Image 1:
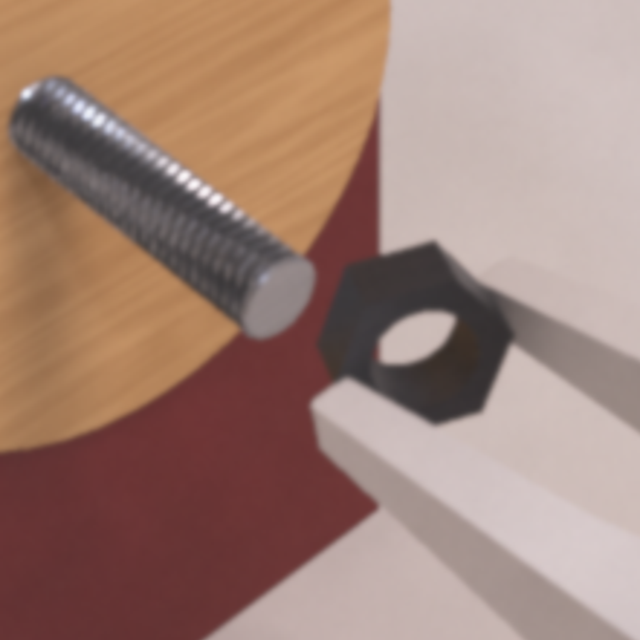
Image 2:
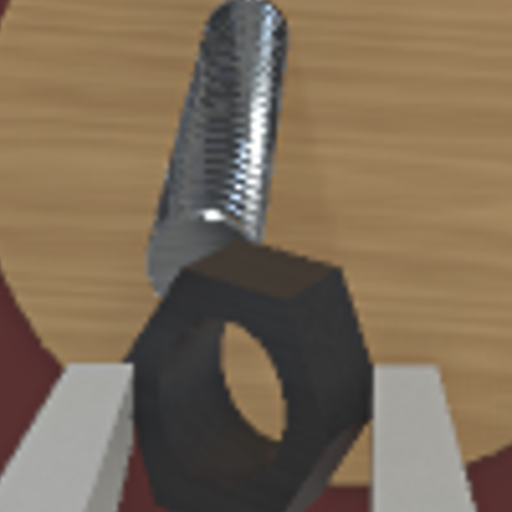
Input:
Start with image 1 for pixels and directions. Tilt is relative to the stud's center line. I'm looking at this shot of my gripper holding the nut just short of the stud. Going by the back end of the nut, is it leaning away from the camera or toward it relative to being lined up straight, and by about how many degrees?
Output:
Toward the camera, 29.7°
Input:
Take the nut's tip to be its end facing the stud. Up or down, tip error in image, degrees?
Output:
Up 14.5°
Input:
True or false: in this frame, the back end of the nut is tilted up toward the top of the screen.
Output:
False
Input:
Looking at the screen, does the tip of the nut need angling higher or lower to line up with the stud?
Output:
Lower
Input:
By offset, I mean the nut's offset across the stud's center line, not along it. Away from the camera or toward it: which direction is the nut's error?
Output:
Away from the camera.
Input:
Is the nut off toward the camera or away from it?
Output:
away
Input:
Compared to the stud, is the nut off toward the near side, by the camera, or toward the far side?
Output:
Toward the far side, 5.3 mm.
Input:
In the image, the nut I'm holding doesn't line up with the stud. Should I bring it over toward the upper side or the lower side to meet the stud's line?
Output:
lower
